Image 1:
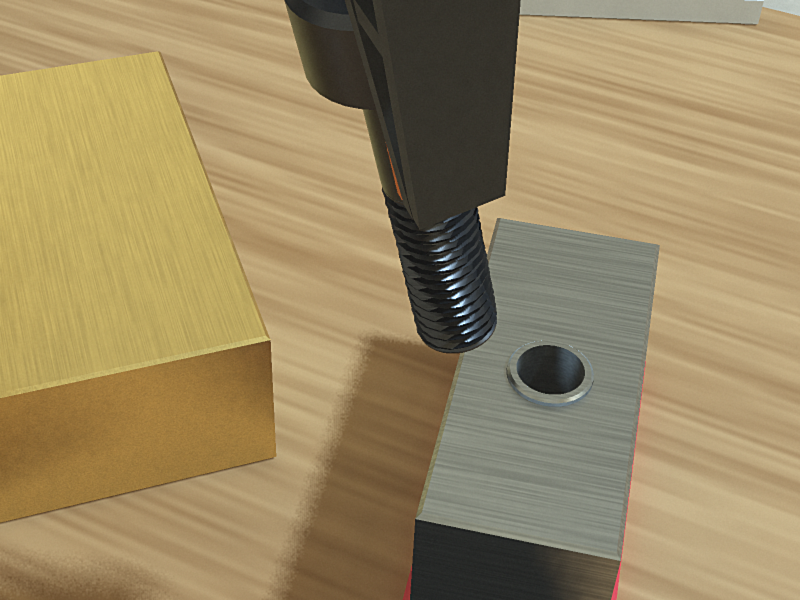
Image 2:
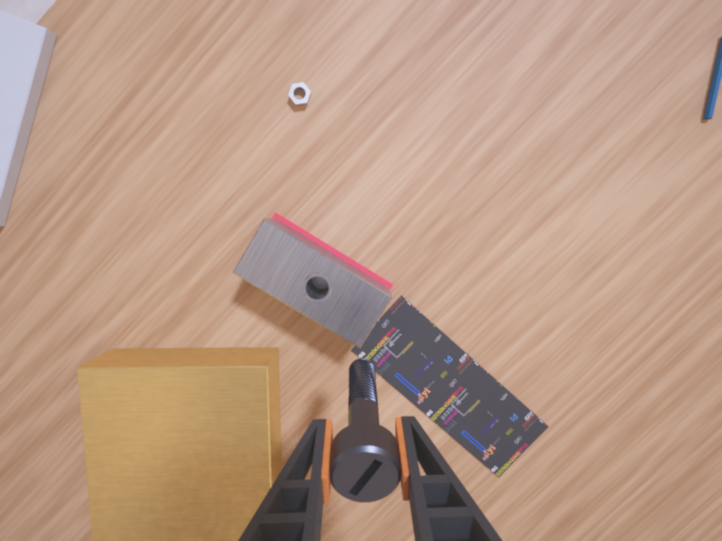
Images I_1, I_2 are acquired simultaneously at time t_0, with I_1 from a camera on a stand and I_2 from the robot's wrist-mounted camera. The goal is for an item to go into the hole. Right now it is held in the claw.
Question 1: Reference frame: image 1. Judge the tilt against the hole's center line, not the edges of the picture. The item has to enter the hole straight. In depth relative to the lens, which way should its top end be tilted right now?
Away from the lens
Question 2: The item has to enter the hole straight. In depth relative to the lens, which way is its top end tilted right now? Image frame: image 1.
Toward the lens
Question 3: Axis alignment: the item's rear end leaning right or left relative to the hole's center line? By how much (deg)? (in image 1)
11° left
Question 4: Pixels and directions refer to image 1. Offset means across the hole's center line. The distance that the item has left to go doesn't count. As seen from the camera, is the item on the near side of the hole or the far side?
near
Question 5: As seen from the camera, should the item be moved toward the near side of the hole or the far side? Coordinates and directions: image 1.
far
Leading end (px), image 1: (457, 324)
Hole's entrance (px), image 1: (550, 369)
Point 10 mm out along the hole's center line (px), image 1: (558, 322)
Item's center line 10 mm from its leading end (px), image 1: (445, 267)
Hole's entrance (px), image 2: (317, 288)
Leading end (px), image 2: (362, 368)
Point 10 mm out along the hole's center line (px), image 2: (315, 291)
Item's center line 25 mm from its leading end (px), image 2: (363, 412)
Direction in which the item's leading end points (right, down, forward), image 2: [-0.02, -0.33, 0.94]
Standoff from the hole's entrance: 34.8 mm
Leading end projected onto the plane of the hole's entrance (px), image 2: (360, 341)
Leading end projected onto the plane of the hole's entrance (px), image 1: (441, 504)
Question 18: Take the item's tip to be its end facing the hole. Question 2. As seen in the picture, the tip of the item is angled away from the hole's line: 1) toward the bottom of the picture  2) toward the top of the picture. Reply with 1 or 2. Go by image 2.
2
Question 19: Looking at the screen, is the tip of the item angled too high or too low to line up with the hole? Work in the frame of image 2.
Too high
